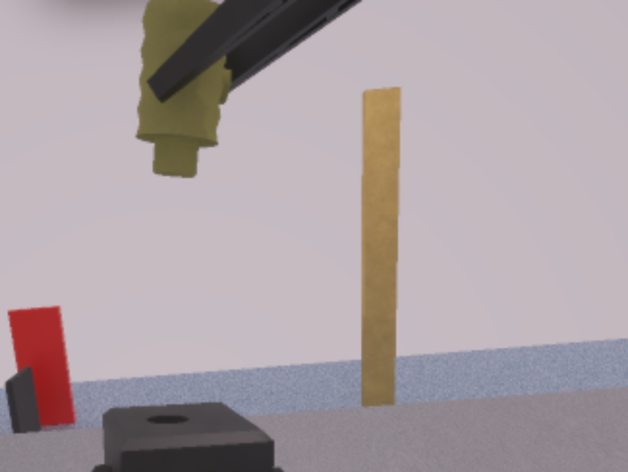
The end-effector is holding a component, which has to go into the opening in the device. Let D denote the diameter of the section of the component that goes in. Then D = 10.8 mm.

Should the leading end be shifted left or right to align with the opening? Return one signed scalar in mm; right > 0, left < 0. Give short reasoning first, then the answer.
Leading end at [174, 174], opening at [167, 419]
Gap along the axis ≈ 60.9 mm
Pushed straight in, it lands at [177, 419]
Its miss has a component of 10.2 px right
Scale that way ≈ 3.7 px/mm
Offset = 10.2 / 3.7 = 2.8 mm
Answer: -2.8
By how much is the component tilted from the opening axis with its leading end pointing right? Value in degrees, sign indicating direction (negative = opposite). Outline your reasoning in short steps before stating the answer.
Leading end at [174, 174]
30 mm back along its center line: [185, 33]
If it were straight, that would be at [172, 34]
The difference has a component of 12.6 px right
At about 4.34 px/mm, that's 12.6 / 4.34 = 2.9 mm
Its back end leans asin(2.9 / 30) = 6° that way, so its leading end points left
Answer: -6
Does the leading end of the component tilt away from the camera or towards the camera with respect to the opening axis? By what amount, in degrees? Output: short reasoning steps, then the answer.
If it were straight, the component would be seen about 97° from end-on
It's seen about 95° from end-on
Its back end leans 97 - 95 = 2° towards the camera, so its leading end points away from the camera
Answer: Away, 2°
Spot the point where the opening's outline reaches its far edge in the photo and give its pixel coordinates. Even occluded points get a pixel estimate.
[167, 414]
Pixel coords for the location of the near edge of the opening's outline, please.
[167, 423]
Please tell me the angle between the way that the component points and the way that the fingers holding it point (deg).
50°
